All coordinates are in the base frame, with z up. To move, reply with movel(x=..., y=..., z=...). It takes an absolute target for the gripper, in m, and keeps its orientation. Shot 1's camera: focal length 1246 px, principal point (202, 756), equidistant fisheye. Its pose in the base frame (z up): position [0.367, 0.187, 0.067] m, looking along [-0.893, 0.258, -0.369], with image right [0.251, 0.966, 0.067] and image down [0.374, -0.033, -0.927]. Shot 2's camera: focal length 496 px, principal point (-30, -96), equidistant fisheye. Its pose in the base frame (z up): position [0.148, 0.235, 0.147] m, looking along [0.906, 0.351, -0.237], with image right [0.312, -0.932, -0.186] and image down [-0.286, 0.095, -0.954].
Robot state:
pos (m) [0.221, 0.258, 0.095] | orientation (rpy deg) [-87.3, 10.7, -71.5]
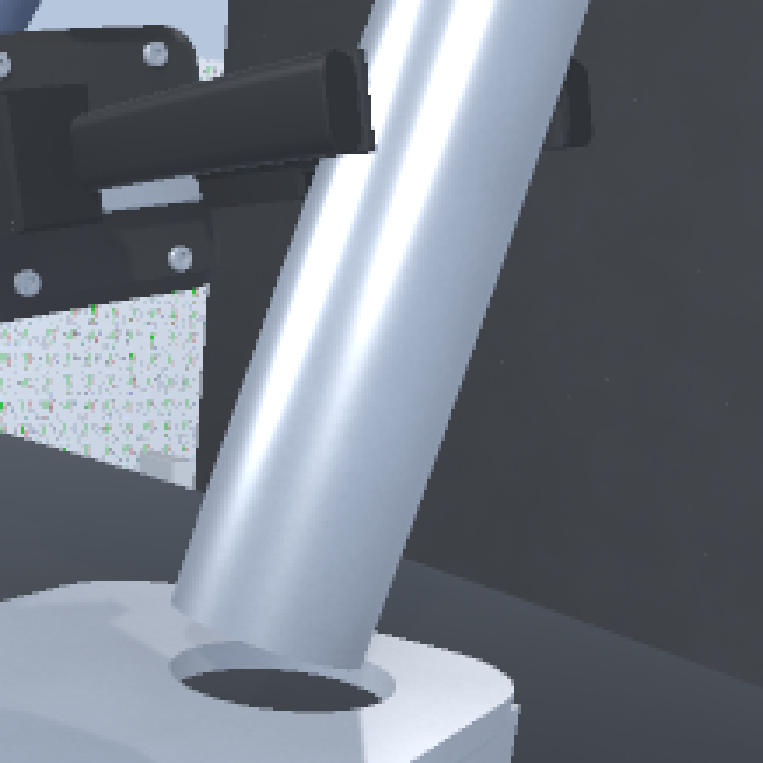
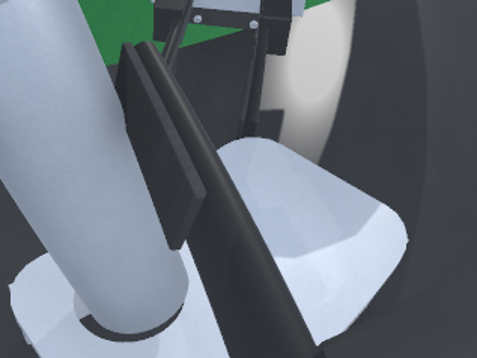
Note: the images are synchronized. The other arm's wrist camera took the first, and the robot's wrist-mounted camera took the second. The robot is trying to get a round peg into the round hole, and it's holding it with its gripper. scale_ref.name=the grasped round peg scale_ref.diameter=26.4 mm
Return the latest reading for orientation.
[-87.3, 10.7, -71.5]
